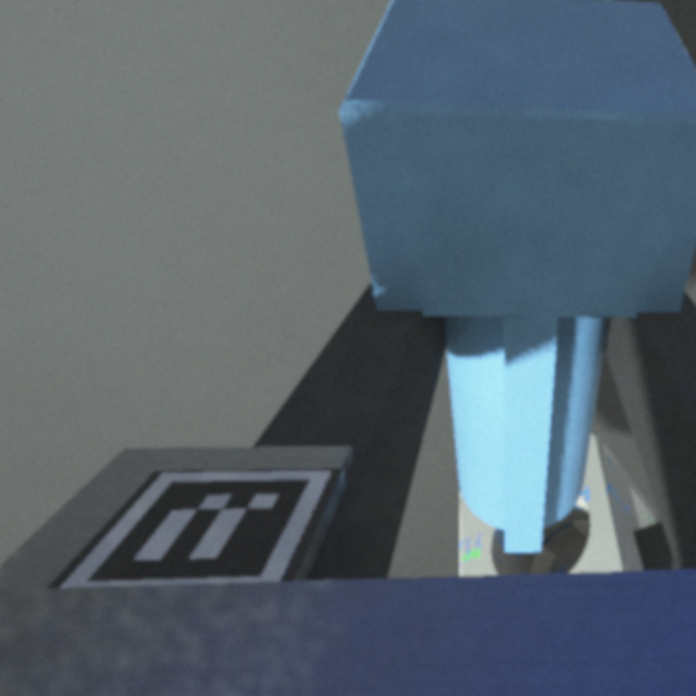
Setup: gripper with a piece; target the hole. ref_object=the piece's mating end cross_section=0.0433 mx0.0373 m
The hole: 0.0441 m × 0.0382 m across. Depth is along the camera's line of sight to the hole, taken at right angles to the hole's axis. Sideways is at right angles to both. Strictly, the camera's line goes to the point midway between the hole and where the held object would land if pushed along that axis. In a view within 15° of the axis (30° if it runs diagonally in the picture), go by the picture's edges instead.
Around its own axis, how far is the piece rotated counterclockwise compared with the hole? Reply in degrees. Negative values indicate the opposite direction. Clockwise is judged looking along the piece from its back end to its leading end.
-5

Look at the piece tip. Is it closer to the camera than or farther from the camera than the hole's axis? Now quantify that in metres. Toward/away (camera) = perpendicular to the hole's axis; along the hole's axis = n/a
0.0081 m closer

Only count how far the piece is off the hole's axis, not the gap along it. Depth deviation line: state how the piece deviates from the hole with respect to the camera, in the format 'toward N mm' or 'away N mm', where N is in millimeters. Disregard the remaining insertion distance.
toward 8.1 mm

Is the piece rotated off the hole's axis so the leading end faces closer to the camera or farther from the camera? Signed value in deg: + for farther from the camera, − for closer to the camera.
18

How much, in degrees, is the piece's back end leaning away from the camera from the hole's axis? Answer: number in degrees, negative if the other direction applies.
-18

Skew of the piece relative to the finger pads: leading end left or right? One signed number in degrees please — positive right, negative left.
0

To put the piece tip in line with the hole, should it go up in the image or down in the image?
down

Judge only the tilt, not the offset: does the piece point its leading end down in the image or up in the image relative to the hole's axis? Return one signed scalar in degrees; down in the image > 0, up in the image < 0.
23

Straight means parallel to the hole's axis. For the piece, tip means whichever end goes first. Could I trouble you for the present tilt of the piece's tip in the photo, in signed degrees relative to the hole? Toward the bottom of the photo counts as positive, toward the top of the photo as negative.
+23°
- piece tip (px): x=522, y=474
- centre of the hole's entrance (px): x=539, y=534
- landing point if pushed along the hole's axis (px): x=572, y=527
